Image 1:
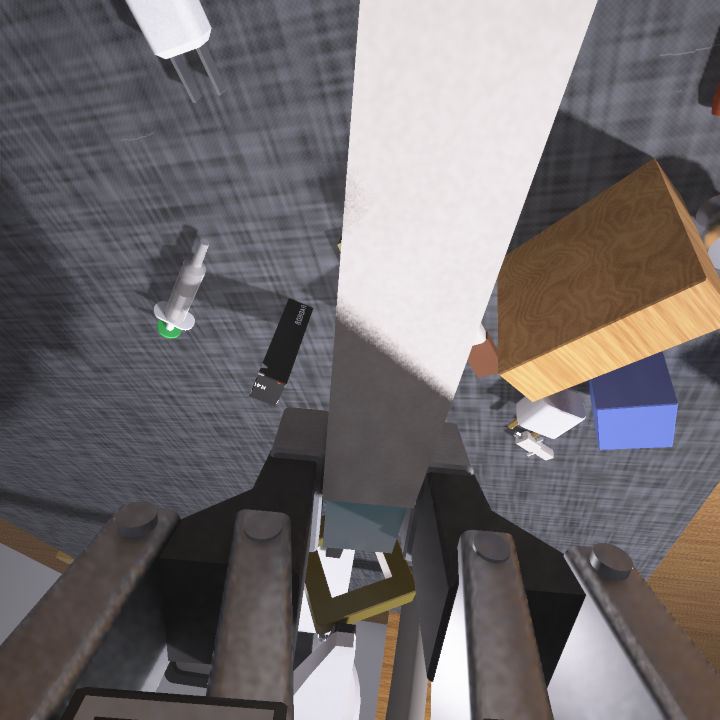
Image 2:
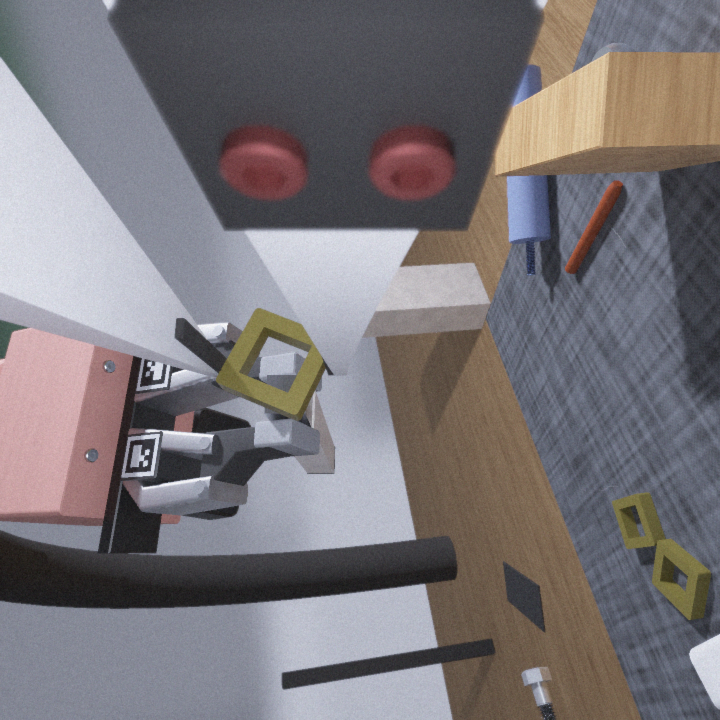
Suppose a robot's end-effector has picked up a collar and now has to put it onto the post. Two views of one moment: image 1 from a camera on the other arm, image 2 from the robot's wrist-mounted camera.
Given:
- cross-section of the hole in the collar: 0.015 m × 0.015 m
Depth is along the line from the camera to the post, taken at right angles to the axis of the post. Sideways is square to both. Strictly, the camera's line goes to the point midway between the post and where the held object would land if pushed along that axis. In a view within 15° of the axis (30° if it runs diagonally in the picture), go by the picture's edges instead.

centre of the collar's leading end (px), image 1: (351, 556)
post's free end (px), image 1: (358, 517)
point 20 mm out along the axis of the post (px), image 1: (350, 557)
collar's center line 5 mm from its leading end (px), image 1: (350, 564)
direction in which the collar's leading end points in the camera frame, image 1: [0.08, -0.70, -0.71]
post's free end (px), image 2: (285, 394)
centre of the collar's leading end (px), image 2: (279, 367)
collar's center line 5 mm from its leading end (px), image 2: (276, 361)
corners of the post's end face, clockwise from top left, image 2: (267, 374), (307, 374), (305, 413), (264, 413)
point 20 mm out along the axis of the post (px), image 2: (275, 373)
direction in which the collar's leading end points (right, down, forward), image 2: [0.00, 0.36, 0.93]
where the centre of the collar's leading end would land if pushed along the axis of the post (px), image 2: (292, 392)
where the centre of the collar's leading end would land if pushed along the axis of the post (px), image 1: (361, 508)

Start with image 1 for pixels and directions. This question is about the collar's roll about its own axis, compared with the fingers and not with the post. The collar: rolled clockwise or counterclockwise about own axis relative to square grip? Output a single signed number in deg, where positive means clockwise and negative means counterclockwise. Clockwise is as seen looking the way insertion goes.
23

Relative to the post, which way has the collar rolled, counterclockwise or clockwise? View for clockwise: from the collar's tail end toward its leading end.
clockwise

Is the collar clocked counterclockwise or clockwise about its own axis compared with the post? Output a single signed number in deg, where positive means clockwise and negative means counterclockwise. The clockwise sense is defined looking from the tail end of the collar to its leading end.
23

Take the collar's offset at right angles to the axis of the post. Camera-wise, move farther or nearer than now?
Nearer

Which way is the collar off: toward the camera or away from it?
Away from the camera, 2 mm.

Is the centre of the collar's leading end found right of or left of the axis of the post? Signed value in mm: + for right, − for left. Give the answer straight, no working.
0

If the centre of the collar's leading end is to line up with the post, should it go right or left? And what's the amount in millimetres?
0 mm
